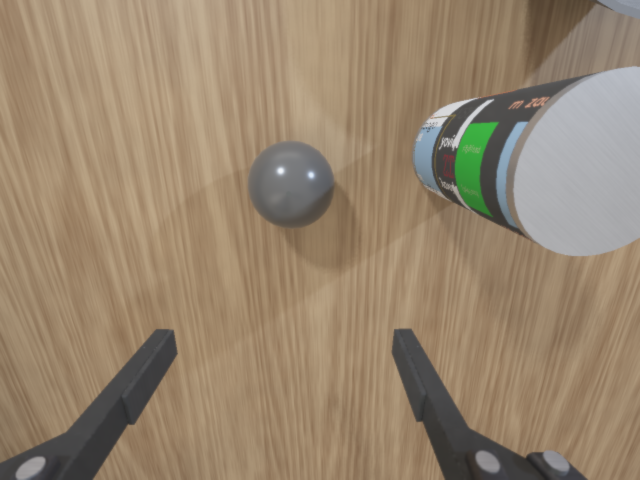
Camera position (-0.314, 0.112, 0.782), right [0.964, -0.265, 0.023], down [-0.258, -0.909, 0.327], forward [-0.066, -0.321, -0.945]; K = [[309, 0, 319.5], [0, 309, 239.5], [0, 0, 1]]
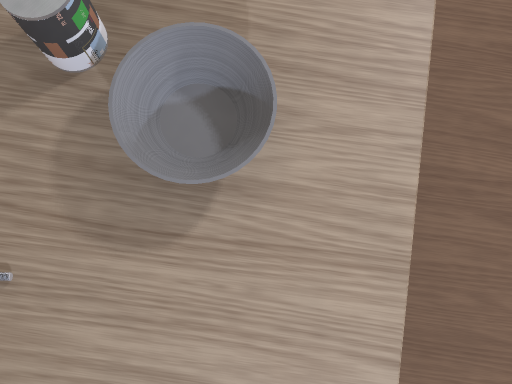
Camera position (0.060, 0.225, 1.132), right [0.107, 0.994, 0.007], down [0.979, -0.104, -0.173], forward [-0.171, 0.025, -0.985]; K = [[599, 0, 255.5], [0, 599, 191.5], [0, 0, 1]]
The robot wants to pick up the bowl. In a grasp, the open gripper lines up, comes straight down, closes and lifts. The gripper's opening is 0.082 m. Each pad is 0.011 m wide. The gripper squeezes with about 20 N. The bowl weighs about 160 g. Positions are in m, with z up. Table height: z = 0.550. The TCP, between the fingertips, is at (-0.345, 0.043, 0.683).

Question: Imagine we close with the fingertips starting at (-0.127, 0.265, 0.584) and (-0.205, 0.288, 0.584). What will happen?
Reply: A finger hits the bowl on the way in.
